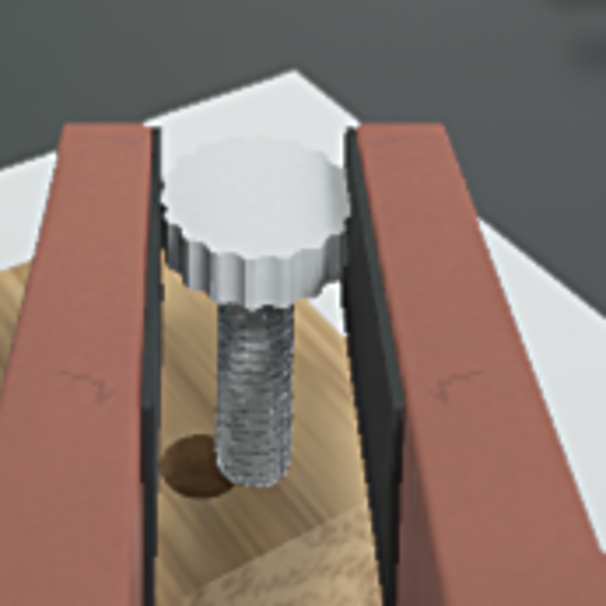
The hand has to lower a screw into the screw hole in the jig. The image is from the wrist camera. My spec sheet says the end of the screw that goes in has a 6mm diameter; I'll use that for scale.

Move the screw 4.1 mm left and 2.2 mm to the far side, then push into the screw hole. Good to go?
Yes. It's already straight, so go ahead.
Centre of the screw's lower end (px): (253, 458)
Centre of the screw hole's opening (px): (201, 466)
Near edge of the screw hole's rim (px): (200, 499)
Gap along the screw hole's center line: 2.9 mm
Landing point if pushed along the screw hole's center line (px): (252, 489)
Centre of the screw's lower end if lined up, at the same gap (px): (201, 436)
